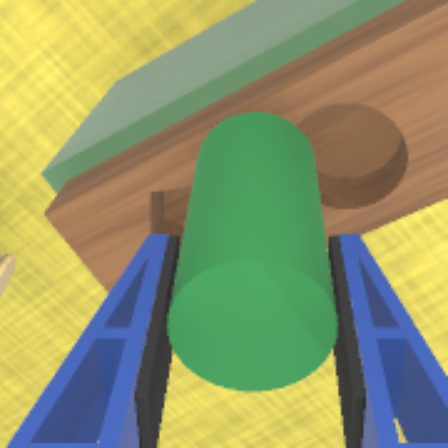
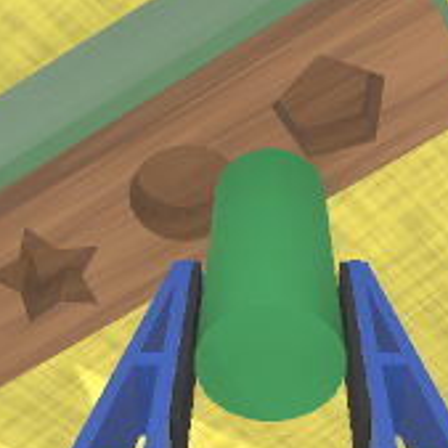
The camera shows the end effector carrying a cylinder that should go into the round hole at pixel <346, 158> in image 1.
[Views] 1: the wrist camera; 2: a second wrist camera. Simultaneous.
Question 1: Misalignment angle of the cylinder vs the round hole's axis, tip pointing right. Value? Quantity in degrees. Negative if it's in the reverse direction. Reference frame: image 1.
-6
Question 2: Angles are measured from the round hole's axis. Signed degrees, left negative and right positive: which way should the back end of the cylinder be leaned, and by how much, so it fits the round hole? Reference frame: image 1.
-6°
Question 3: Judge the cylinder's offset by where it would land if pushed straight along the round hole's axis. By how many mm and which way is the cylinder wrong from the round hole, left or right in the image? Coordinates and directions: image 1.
20.0 mm left
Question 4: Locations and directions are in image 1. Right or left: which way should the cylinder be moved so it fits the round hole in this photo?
right
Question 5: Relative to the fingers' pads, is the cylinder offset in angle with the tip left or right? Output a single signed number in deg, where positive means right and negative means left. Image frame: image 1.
0
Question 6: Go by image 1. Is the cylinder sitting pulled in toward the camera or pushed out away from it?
Pushed out away from the camera, 2.2 mm.
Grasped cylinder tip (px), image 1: (256, 165)
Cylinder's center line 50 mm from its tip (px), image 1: (252, 324)
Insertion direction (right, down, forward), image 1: [0.10, -0.41, 0.91]
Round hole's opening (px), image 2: (186, 194)
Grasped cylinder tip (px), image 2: (270, 196)
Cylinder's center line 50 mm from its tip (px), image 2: (270, 360)
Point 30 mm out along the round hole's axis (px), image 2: (185, 277)
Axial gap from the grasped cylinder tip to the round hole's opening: 4.3 mm
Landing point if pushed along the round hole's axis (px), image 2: (268, 186)
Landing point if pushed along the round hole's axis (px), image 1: (258, 156)
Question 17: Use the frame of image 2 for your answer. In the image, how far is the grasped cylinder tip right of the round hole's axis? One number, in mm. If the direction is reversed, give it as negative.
20.1
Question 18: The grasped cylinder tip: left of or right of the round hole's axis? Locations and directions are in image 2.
Right
